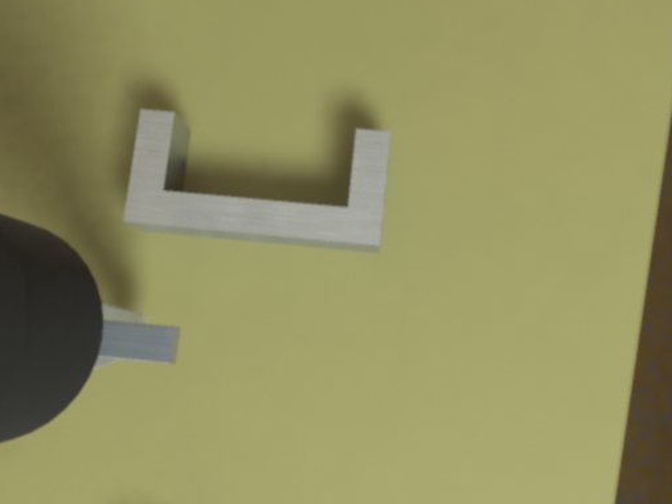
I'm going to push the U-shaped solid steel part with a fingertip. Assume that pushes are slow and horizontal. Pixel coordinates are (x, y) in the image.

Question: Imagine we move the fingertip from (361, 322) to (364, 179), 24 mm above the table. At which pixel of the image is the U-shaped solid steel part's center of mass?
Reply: (261, 200)

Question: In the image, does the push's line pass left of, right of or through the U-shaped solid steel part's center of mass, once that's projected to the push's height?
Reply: Right of it

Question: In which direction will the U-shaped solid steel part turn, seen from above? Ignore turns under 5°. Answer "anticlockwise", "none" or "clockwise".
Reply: anticlockwise
